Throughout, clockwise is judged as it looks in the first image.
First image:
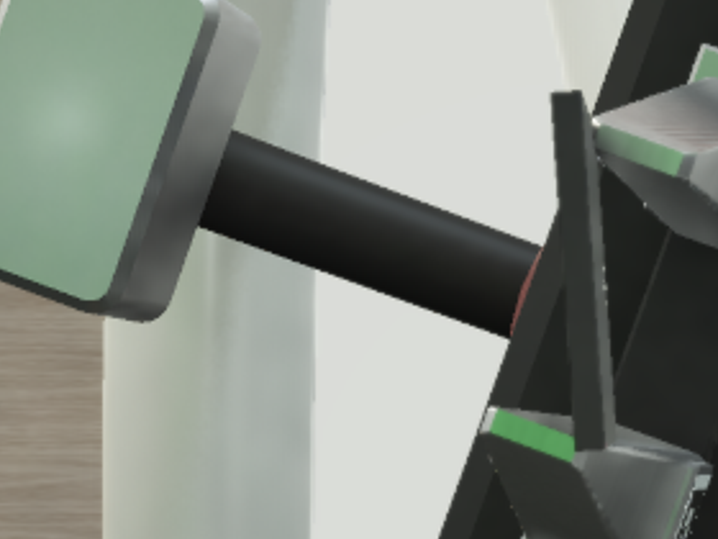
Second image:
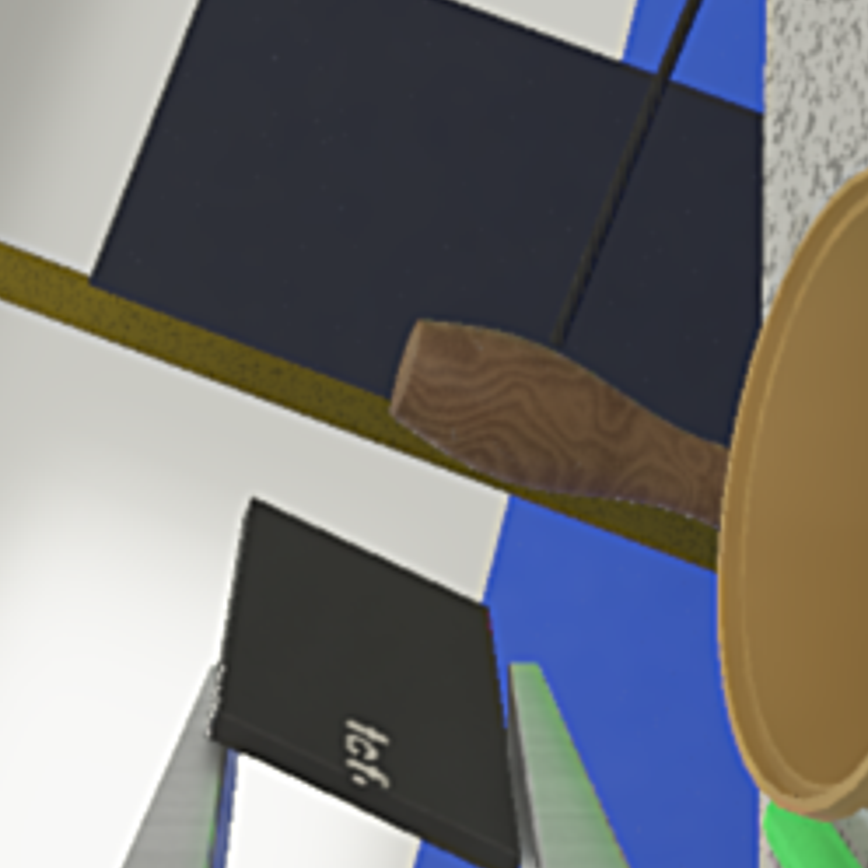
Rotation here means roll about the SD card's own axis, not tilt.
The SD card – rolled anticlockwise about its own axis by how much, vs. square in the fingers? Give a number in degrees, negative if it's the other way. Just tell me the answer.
24.0
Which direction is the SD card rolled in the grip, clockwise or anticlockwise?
anticlockwise
